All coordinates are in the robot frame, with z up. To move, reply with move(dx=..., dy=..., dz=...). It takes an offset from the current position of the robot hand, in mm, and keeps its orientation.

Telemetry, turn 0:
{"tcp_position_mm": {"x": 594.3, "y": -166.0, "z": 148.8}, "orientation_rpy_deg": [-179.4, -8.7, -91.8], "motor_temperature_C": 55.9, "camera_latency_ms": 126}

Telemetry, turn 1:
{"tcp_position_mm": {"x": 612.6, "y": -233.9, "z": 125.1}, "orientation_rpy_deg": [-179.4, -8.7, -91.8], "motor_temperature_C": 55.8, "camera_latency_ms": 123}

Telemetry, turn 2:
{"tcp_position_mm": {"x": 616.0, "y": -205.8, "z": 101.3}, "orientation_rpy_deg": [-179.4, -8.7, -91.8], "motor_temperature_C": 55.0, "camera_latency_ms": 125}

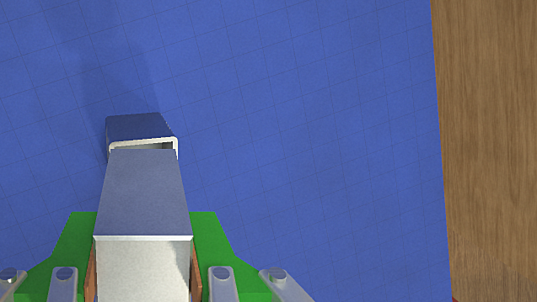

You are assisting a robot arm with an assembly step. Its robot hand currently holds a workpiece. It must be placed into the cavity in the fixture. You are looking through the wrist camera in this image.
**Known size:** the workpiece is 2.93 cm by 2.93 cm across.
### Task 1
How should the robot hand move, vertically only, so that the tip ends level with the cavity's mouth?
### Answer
move(dx=0.0, dy=0.0, dz=-22.2)
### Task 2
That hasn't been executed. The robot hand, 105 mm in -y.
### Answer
move(dx=0.0, dy=-105.0, dz=0.0)
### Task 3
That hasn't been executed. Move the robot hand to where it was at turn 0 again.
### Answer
move(dx=-21.7, dy=39.8, dz=47.5)
